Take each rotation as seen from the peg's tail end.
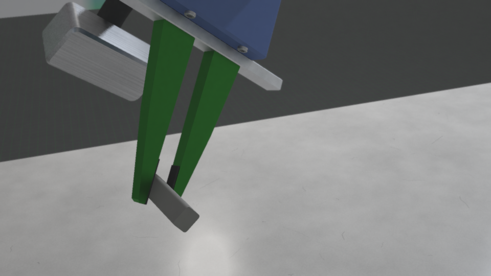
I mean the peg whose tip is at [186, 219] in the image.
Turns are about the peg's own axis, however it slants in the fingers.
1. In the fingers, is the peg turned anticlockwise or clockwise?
anticlockwise
